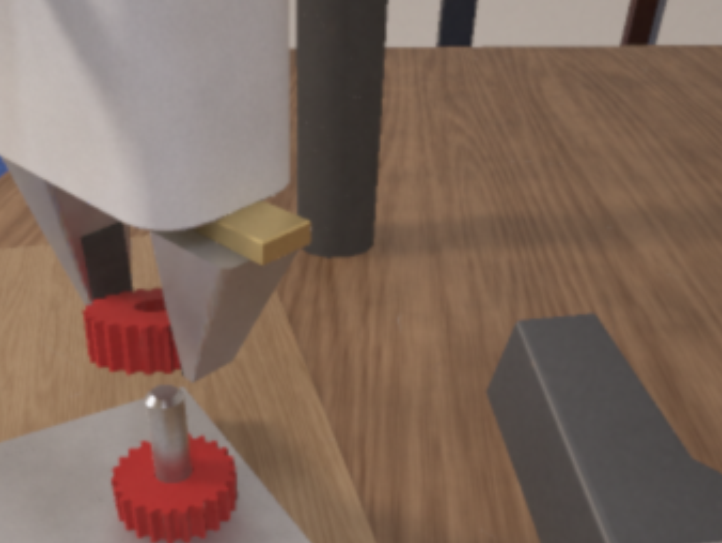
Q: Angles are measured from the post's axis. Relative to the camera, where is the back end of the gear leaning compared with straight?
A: Away from the camera
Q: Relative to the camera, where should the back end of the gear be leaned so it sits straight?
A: Toward the camera
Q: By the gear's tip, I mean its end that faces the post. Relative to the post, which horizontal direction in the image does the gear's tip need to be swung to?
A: Right
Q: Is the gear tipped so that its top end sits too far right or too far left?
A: right
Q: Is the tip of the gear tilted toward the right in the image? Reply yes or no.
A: no
